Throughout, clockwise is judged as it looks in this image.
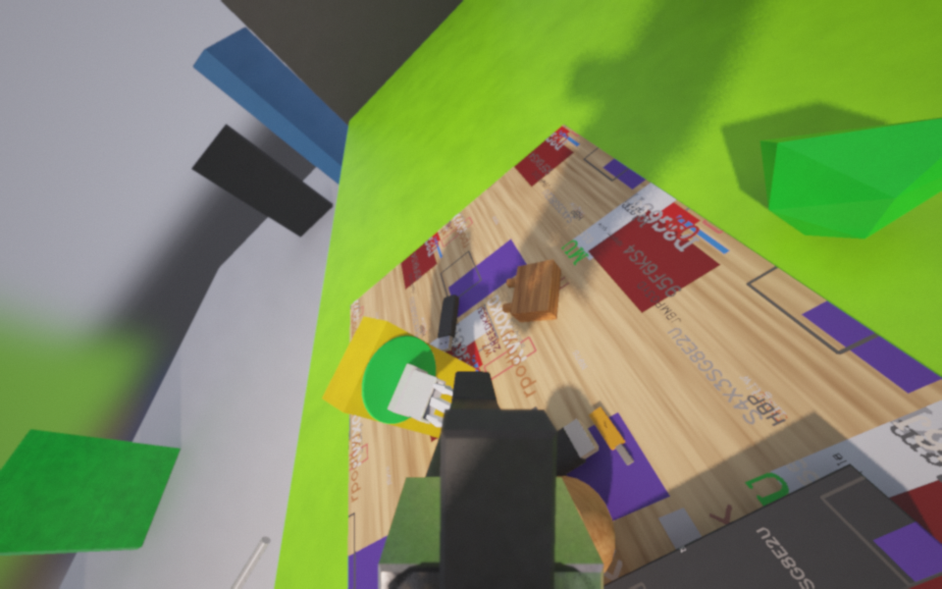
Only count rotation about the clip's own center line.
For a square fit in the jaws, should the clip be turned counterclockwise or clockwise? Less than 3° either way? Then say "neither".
Counterclockwise
